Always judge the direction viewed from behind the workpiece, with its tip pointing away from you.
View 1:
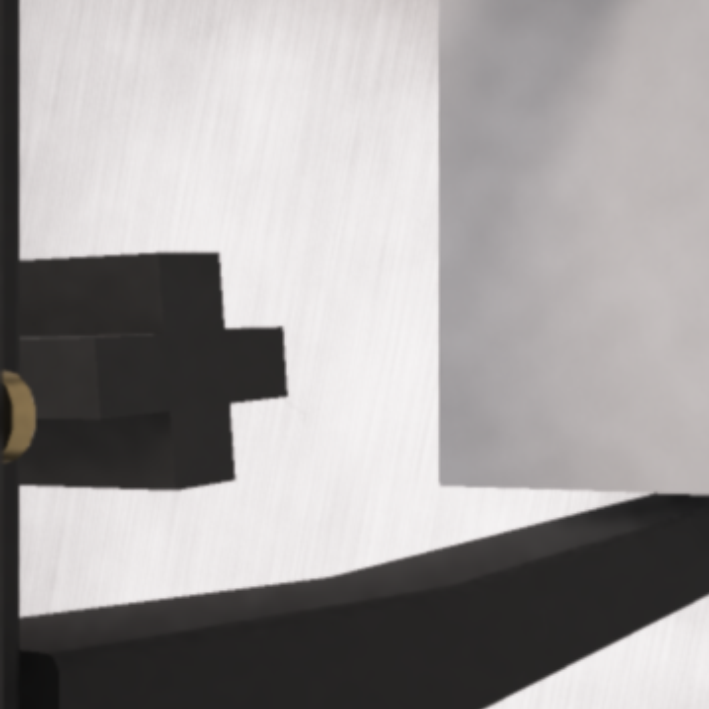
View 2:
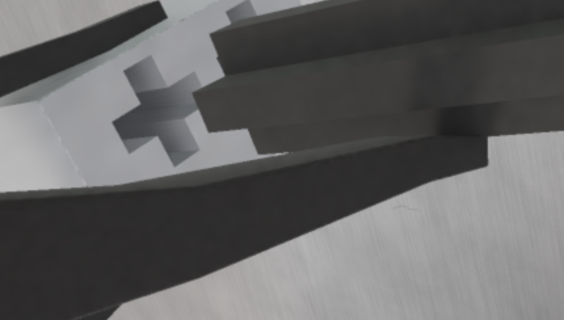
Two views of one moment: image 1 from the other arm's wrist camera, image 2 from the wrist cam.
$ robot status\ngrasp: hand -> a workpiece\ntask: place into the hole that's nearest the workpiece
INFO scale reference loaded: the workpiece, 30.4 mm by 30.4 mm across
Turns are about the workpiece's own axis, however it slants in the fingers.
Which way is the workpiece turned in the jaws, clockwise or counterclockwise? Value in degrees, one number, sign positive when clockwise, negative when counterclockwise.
-23.7
